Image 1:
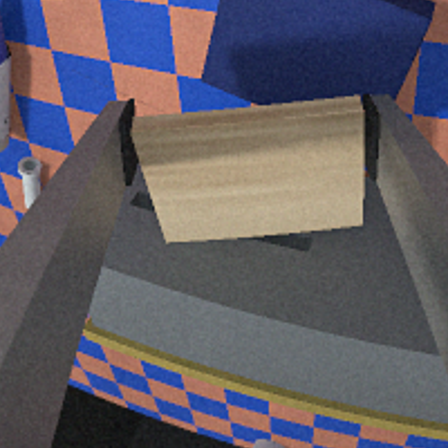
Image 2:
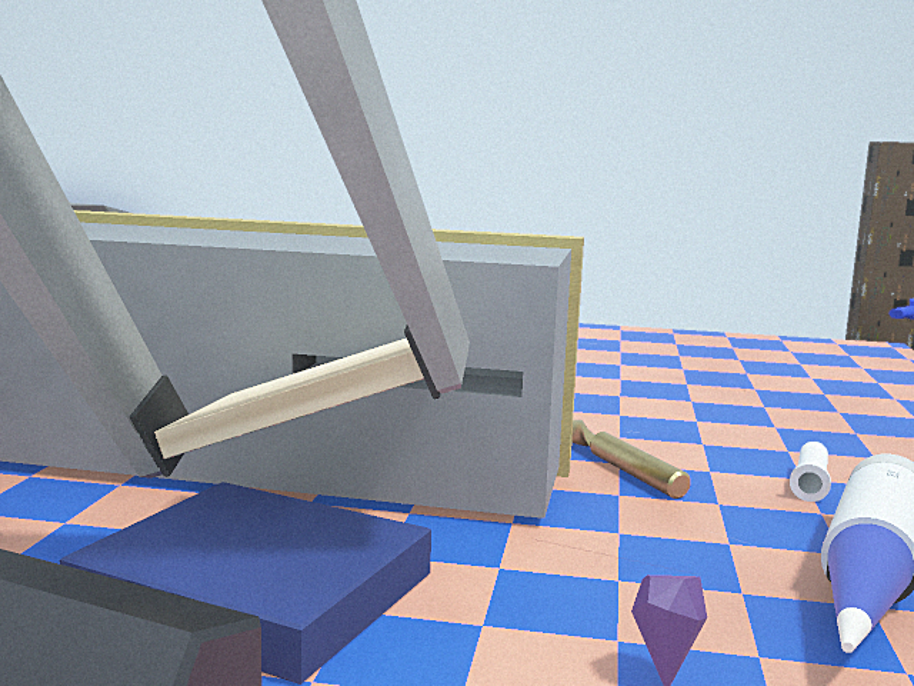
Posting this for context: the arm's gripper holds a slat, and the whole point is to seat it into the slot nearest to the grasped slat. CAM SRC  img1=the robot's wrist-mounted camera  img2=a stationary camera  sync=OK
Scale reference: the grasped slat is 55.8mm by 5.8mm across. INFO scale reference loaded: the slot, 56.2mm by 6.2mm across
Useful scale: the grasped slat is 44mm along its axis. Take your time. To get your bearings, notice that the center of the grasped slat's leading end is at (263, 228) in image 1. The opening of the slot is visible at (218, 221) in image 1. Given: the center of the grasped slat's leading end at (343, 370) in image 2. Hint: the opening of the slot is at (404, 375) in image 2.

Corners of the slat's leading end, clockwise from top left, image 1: (167, 227), (360, 210), (363, 225), (166, 243)
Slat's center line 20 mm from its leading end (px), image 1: (256, 181)
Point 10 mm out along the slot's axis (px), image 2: (394, 385)
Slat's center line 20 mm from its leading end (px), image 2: (321, 384)
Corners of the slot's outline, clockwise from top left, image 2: (292, 353), (523, 371), (521, 397), (292, 378)
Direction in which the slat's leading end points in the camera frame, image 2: [0.12, -0.12, 0.99]
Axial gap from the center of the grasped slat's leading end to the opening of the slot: 2.9 mm
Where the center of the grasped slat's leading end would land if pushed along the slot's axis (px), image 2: (347, 367)
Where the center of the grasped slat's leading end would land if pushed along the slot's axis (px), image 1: (263, 234)

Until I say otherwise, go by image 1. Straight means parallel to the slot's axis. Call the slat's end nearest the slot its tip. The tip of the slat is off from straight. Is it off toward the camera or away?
away

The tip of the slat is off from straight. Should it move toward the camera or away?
toward

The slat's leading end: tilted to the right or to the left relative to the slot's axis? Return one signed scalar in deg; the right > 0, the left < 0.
5

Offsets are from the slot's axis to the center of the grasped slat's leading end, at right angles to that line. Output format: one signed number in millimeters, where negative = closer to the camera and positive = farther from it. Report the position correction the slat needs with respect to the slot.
6.0

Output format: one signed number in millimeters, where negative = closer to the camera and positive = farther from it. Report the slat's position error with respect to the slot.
-6.0

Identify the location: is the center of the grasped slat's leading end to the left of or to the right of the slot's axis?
Right

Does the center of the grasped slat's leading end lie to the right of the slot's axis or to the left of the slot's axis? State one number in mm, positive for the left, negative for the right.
-12.9

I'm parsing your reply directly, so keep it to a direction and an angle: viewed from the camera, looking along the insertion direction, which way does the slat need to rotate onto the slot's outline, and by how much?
clockwise 21°

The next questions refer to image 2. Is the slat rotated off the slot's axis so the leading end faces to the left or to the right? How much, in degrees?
Left, 4 degrees

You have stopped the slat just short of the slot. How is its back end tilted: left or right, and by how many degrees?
Right, 4°
